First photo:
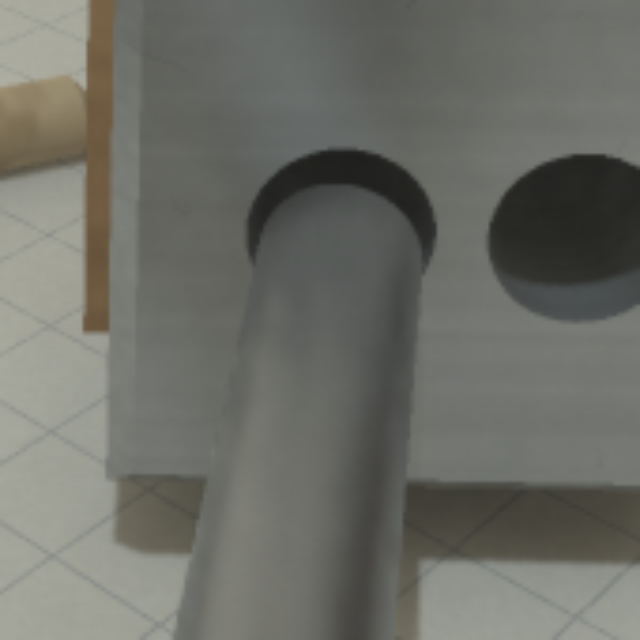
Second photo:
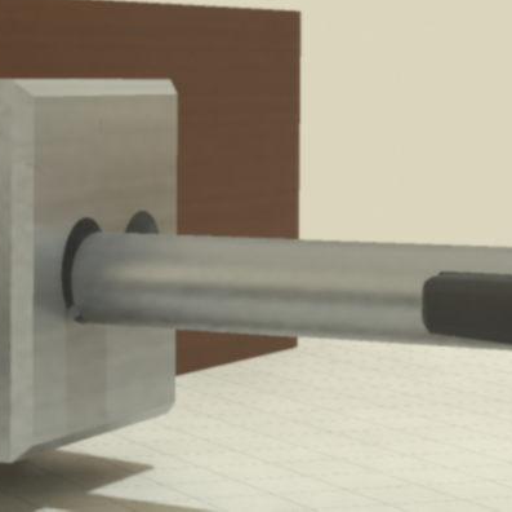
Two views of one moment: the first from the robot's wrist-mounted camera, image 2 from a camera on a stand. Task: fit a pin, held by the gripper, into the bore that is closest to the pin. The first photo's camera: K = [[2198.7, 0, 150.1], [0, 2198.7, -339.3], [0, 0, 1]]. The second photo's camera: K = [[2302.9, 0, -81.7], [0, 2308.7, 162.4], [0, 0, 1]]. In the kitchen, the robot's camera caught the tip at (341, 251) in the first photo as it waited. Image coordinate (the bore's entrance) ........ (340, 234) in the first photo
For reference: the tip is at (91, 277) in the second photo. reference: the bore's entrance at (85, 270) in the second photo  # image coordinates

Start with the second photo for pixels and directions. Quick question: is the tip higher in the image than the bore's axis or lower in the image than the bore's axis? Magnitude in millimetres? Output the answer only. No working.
lower, 0.8 mm

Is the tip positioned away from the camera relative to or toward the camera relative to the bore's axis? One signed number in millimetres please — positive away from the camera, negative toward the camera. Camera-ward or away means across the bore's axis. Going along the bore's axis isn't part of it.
0.1

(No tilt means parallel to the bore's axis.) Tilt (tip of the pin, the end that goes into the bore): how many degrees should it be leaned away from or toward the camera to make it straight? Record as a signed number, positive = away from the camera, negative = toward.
-8.8°
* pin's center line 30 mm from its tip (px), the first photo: (297, 546)
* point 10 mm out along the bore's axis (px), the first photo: (353, 320)
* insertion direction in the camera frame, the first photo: [0.01, -0.28, 0.96]
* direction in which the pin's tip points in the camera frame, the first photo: [0.16, -0.26, 0.95]
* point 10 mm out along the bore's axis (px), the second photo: (164, 274)
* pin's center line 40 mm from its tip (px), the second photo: (405, 293)
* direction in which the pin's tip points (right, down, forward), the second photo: [-0.78, -0.01, 0.62]
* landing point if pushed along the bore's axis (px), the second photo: (85, 277)
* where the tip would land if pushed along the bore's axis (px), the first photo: (340, 244)

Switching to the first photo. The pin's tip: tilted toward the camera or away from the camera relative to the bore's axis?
away

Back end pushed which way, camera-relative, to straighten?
Away from the camera.
